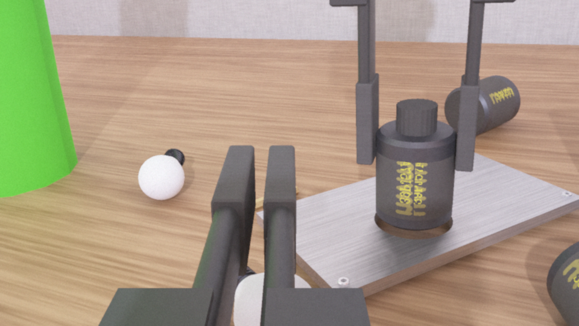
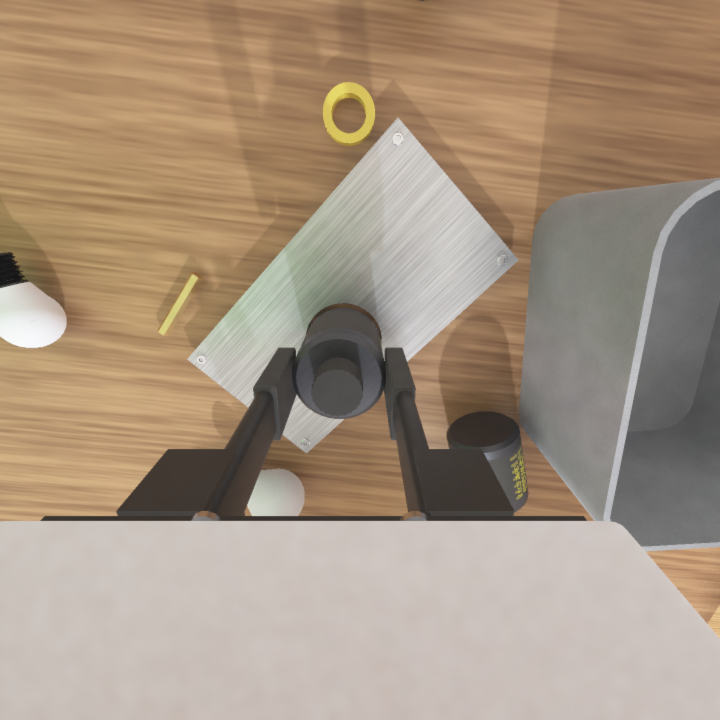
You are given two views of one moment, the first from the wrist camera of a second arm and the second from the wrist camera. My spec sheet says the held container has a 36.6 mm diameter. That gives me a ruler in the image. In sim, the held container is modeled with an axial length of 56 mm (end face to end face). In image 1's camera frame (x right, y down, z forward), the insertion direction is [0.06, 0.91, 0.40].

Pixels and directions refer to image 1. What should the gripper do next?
It's lined up and straight, so guide it straight in.
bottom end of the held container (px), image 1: [413, 213]
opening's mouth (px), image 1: [413, 218]
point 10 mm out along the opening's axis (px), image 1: [413, 201]
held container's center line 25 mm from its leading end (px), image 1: [414, 167]
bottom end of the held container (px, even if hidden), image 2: [343, 343]
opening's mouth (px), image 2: [343, 340]
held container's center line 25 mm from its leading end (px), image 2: [341, 361]
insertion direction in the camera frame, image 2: [0.00, -0.35, 0.94]
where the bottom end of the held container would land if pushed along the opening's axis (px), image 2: [343, 341]
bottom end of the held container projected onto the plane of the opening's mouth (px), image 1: [413, 219]

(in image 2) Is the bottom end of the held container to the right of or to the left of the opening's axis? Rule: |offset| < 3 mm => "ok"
ok

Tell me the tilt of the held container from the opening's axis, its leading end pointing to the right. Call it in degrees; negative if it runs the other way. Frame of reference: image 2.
0
